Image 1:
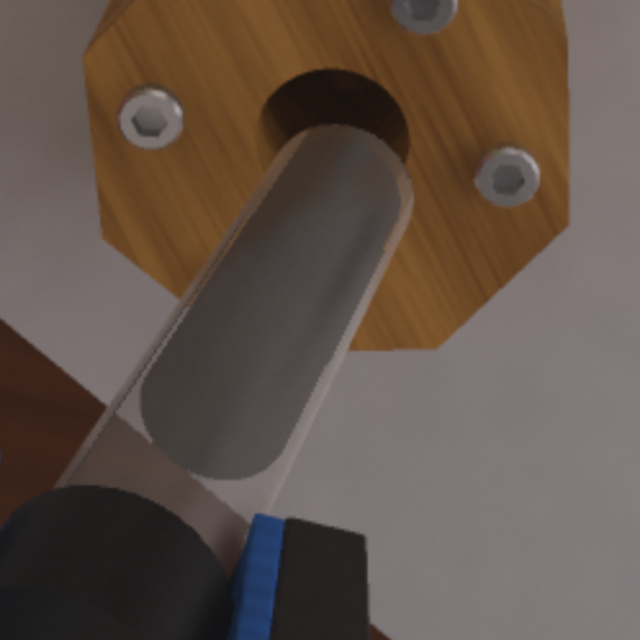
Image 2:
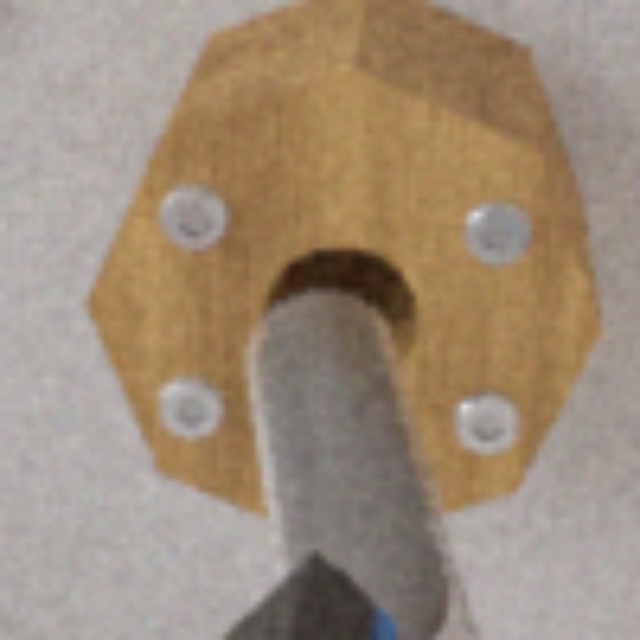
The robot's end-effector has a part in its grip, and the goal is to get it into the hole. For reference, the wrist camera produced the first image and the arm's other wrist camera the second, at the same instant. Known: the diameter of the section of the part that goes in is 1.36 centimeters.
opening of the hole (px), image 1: x=332, y=140
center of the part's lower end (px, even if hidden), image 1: x=344, y=187
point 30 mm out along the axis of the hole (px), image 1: x=312, y=286
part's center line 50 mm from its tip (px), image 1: x=167, y=495
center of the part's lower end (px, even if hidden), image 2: x=319, y=352
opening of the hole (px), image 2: x=341, y=318
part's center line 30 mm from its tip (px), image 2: x=359, y=533
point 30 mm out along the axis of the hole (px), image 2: x=318, y=458
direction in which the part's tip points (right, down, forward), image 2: [-0.16, -0.37, 0.91]
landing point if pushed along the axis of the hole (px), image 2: x=327, y=309
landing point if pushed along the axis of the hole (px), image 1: x=349, y=142

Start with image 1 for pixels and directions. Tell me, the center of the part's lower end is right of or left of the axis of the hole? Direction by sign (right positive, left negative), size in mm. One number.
+1.7

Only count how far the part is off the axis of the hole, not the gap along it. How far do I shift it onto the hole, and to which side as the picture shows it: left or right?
1.7 mm to the left

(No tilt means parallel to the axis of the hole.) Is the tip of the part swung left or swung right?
It's swung right.

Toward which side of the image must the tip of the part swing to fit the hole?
Left

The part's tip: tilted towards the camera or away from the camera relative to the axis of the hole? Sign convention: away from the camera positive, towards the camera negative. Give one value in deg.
-2

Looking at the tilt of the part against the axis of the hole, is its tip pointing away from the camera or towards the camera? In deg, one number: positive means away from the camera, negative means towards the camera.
-2

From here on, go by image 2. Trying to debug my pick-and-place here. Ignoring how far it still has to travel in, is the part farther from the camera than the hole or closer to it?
Closer

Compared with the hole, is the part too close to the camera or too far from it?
Too close
